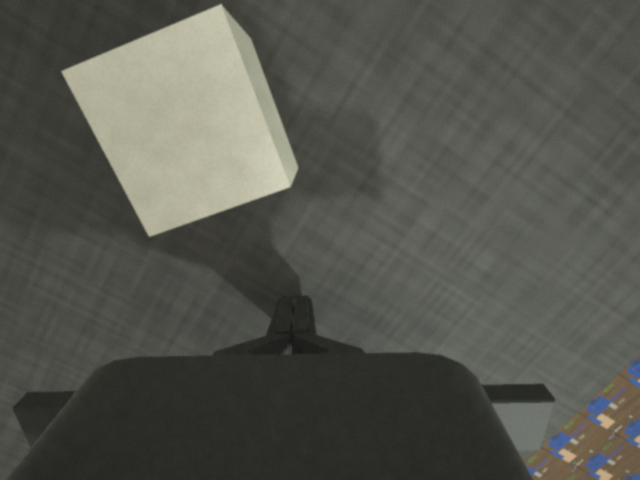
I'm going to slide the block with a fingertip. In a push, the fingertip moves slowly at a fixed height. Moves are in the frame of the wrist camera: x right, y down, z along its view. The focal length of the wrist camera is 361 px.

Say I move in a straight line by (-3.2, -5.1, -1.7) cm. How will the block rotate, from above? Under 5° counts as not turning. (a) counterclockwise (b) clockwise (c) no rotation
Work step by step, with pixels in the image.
The push goes from (296, 317) to (193, 173).
In the image, it goes mostly up.
The center of mass is at (204, 129). Projected to the push's height, it's at (216, 128).
The push's line passes left of the center of mass.
Pushing up, left of the center of mass, turns it clockwise.
Answer: b
